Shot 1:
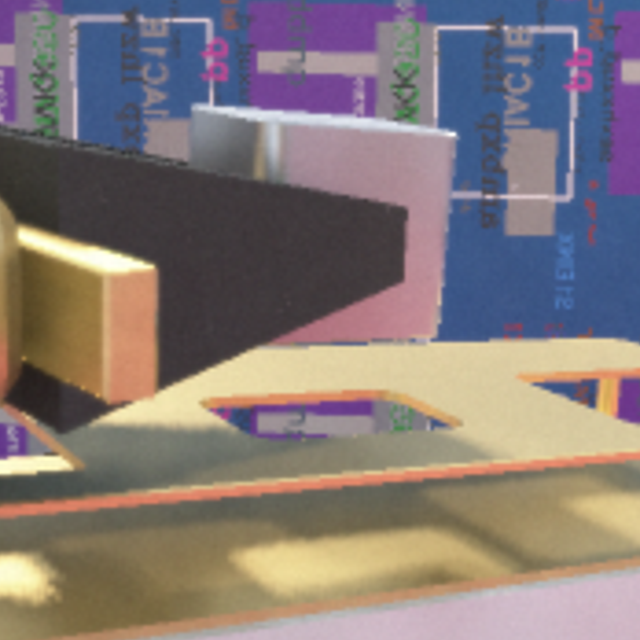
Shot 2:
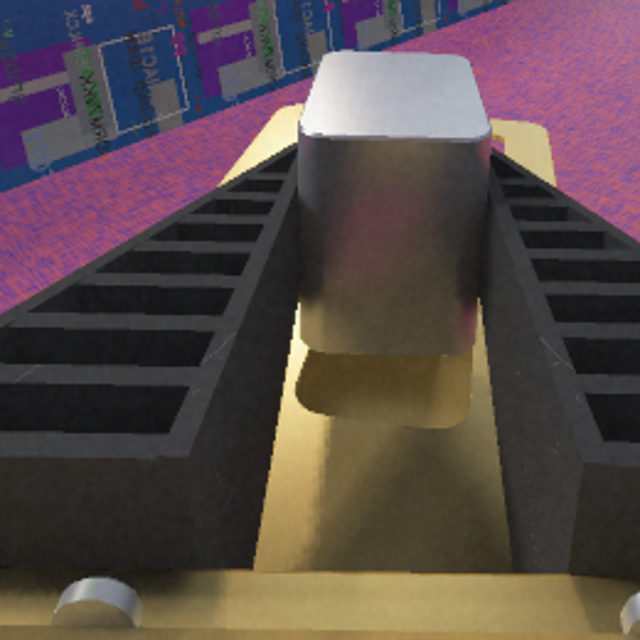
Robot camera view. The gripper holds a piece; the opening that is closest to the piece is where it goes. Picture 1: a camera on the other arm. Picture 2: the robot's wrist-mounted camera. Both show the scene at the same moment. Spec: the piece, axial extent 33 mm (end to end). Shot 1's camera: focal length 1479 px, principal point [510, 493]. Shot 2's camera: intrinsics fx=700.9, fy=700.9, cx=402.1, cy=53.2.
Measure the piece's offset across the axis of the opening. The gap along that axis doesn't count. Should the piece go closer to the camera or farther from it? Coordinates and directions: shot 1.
Farther
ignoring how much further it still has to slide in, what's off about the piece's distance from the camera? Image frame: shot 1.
it's too close
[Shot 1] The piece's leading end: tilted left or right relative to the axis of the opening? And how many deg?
1 degree left
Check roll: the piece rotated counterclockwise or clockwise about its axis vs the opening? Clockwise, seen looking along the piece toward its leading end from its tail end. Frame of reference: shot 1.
Counterclockwise
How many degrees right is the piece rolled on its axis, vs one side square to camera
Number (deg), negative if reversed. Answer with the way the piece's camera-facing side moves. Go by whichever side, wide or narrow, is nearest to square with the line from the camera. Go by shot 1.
35
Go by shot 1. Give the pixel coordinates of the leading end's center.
[311, 326]
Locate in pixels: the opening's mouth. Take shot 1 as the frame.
[332, 412]
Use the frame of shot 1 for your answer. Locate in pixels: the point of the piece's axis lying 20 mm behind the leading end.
[320, 201]
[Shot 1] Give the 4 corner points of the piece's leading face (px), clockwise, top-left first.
[170, 313], [357, 308], [448, 338], [256, 347]
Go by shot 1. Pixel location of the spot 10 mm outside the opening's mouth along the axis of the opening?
[335, 353]
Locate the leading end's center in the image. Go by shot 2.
[389, 276]
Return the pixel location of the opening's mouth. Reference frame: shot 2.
[394, 332]
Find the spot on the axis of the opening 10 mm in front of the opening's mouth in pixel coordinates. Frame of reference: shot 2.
[395, 284]
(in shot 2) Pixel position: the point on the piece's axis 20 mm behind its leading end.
[393, 164]
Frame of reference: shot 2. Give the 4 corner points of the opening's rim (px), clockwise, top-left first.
[340, 260], [476, 274], [469, 433], [285, 410]
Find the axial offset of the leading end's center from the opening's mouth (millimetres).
14.5
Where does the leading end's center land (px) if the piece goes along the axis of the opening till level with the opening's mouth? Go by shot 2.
[387, 350]
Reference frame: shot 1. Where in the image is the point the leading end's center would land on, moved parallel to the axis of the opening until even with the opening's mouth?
[306, 413]
